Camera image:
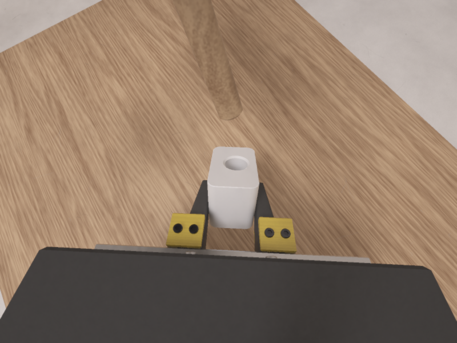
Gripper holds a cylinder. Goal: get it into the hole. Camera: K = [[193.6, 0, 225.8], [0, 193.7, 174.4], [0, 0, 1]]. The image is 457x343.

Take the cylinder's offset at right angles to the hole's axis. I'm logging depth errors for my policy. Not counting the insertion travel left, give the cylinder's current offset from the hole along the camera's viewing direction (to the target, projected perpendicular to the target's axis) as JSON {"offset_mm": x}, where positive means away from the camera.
{"offset_mm": -2}
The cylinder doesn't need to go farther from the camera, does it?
Yes, it does.
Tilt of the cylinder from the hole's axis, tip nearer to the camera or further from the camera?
further
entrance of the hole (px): (236, 162)
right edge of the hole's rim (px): (247, 163)
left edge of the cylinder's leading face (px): (221, 117)
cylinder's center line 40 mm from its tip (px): (198, 18)
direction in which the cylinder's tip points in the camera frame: [0.32, 0.66, 0.68]
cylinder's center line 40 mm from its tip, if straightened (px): (235, 9)
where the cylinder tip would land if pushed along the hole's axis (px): (229, 164)
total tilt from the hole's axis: 22°
